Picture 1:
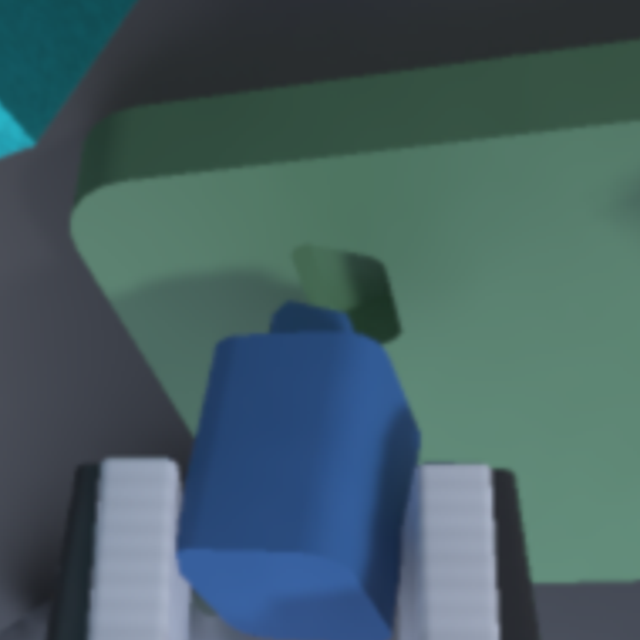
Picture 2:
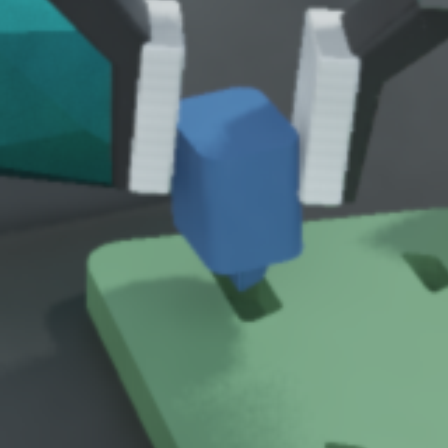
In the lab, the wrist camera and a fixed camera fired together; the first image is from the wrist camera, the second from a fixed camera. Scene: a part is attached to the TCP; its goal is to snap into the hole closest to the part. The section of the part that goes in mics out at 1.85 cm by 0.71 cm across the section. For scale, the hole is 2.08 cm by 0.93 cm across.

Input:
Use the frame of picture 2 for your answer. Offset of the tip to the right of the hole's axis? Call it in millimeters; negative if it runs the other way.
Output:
-1.9

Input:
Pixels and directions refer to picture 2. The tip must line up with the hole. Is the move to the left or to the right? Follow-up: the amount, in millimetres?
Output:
1.9 mm right

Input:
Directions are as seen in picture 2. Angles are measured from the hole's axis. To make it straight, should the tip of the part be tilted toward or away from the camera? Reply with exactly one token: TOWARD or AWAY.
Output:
TOWARD

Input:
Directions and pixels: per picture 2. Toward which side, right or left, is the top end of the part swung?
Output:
left

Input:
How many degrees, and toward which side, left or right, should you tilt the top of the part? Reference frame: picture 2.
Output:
5 degrees, right

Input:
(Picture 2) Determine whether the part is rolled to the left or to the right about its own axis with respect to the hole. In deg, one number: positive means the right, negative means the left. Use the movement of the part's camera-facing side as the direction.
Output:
+4

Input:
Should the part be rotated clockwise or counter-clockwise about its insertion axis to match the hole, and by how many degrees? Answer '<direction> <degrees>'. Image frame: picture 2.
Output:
clockwise 4
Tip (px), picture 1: [331, 342]
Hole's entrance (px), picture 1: [351, 303]
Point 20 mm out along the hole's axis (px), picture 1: [341, 467]
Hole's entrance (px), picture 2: [247, 290]
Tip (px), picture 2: [239, 266]
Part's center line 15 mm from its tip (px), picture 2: [235, 195]
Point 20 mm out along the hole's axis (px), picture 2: [253, 195]
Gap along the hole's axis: 5.1 mm
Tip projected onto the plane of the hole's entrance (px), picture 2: [237, 290]
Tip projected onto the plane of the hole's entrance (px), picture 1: [334, 302]

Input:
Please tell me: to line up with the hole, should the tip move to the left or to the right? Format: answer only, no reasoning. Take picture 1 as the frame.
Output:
Right

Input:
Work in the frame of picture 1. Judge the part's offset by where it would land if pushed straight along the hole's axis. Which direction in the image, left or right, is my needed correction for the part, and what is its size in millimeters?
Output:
Right, 1.9 mm
